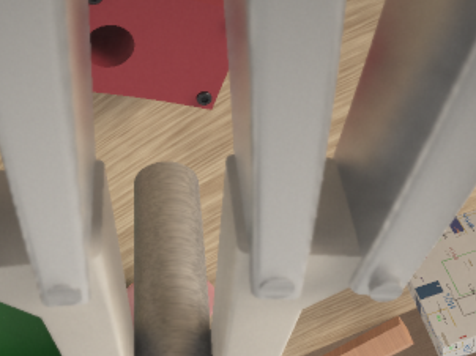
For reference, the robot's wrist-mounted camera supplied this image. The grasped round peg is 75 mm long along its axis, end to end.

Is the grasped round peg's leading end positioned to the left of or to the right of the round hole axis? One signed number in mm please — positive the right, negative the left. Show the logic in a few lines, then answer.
Tip at (166, 179), round hole at (109, 46)
Gap along the axis ≈ 86.4 mm
Pushed straight in, it lands at (125, 49)
Its miss has a component of 14.7 px to the right
Scale that way ≈ 2.67 px/mm
Offset = 14.7 / 2.67 = 5.5 mm
=> +5.5
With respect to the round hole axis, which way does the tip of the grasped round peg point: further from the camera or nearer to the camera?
nearer
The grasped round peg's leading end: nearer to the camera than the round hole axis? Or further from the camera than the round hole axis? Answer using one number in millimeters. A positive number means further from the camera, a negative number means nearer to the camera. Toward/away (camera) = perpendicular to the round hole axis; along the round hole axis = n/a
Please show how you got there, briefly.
Tip at (166, 179), round hole at (109, 46)
Gap along the axis ≈ 86.4 mm
Pushed straight in, it lands at (125, 49)
Its miss has a component of 7.0 px further from the camera
Scale that way ≈ 2.2 px/mm
Offset = 7.0 / 2.2 = 3.2 mm
=> +3.2
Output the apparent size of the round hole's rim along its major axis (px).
51
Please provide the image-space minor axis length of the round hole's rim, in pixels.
42
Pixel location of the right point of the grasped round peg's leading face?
(191, 176)
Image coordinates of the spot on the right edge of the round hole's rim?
(133, 40)
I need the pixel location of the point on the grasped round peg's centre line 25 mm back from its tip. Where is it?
(169, 250)
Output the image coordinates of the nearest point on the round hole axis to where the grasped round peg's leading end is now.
(143, 176)
